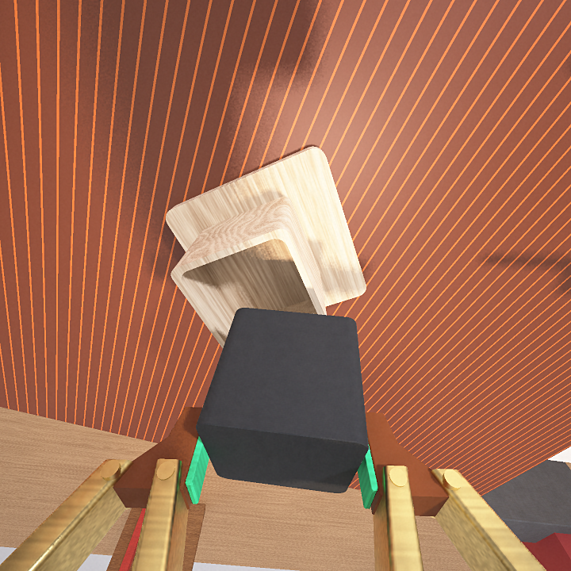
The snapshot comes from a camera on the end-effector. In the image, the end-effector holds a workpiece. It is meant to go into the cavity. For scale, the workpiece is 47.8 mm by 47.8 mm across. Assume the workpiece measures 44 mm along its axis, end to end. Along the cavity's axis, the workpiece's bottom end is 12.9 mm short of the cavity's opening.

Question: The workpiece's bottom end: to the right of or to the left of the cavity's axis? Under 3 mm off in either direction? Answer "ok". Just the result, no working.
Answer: Right
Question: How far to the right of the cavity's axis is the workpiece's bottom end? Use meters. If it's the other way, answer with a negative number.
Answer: 0.0198
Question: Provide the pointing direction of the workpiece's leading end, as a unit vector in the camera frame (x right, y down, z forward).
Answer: [0.10, -0.64, 0.76]
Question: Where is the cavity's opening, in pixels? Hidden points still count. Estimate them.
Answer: [253, 301]
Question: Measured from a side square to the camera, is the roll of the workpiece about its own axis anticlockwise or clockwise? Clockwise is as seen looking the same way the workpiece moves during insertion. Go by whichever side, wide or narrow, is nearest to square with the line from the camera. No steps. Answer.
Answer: Anticlockwise
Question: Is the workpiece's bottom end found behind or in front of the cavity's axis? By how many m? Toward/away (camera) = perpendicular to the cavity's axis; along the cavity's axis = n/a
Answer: Behind, 0.0146 m
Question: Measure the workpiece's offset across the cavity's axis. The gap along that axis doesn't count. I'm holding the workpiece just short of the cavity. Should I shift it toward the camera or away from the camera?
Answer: I should shift it toward the camera.
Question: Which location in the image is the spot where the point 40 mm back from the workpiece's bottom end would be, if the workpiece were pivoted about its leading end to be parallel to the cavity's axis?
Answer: [293, 441]
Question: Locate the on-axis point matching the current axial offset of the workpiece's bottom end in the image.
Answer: [249, 319]
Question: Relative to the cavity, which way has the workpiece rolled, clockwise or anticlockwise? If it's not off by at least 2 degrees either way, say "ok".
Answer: Clockwise
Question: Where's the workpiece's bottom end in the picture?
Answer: [293, 349]
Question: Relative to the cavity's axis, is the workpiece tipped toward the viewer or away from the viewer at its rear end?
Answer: Away
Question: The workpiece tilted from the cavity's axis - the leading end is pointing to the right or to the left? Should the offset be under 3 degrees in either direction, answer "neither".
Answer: Right
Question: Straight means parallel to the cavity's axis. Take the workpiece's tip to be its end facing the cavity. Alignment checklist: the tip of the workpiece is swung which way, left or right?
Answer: right
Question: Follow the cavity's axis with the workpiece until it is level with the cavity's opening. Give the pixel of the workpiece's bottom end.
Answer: [293, 329]
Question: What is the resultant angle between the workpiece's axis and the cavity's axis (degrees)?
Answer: 10.0 degrees
